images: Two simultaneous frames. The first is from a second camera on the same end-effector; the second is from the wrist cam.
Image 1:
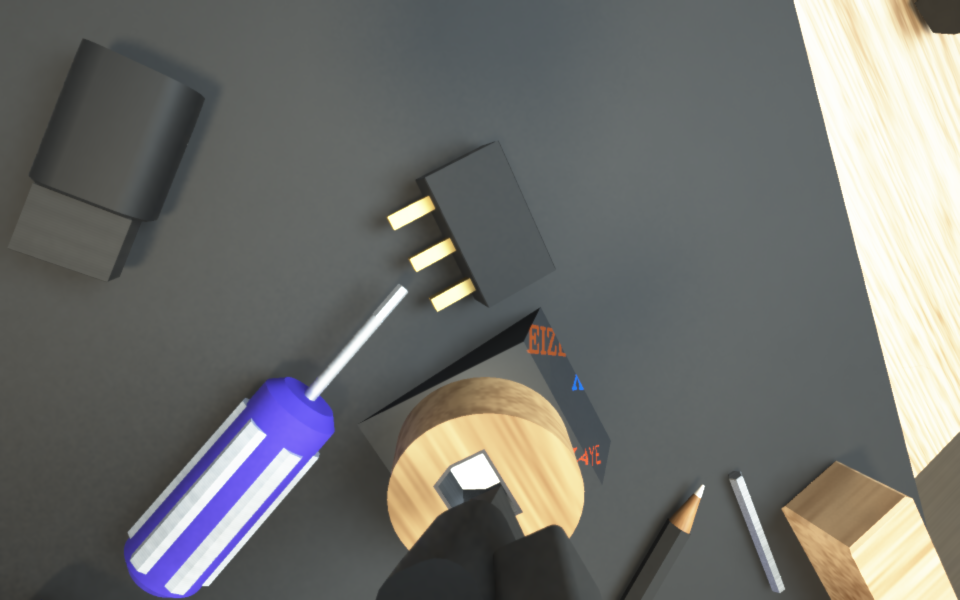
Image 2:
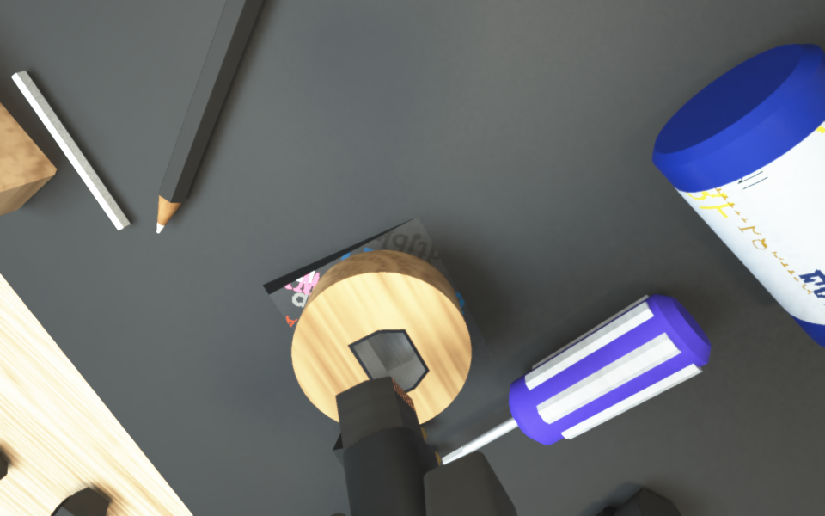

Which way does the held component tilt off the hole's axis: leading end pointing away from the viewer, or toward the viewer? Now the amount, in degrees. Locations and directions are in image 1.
Away, 23°
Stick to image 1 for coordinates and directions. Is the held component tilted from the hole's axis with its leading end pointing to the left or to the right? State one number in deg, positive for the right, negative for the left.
11
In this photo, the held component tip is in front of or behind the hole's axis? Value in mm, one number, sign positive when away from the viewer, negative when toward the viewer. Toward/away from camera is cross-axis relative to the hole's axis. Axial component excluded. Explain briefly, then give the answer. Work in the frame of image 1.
Image 1: leading end at x=492, y=536, hole at x=475, y=494
Image 2: leading end at x=377, y=399, hole at x=391, y=362
Let g be the gap along the axis, d the offset away from image 1's camera, and s the offset to the right in image 1
s ≈ 3.5 mm
In image 1 it looks 8.9 mm out along the axis: 0.61 g + 0.79 d - 0.02 s = 8.9
In image 2 it looks 8.8 mm out along the axis: 0.51 g - 0.86 d + 0.07 s = 8.8
Solving: g = 15.6 mm, d = -0.7 mm
Answer: -0.7
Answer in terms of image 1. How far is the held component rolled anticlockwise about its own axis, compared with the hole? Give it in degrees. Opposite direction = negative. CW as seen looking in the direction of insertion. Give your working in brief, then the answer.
Across its leading end, its midline runs from x=474, y=496 to x=511, y=576
Matched to the hole, that would run from x=474, y=496 to x=511, y=576
So it's rolled about 0°
Answer: 0
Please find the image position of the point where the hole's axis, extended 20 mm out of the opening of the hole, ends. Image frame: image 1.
x=478, y=554
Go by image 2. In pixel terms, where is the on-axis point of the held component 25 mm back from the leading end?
x=400, y=501
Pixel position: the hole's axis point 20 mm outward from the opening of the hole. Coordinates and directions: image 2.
x=391, y=406
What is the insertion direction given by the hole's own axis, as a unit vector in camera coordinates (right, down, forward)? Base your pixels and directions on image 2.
[-0.03, -0.31, 0.95]
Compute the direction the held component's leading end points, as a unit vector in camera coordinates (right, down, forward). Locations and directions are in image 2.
[-0.24, -0.63, 0.74]
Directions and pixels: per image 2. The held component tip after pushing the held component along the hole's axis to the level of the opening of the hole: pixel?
x=379, y=365
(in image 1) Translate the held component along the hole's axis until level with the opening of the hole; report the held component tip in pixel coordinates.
x=489, y=491
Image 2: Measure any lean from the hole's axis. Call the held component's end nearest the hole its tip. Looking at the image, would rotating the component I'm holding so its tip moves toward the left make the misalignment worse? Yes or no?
Yes
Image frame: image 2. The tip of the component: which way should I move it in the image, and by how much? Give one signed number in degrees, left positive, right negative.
-13°
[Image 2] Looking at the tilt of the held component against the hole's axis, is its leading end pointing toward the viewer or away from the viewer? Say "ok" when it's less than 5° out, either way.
Toward
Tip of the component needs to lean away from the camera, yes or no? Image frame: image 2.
Yes
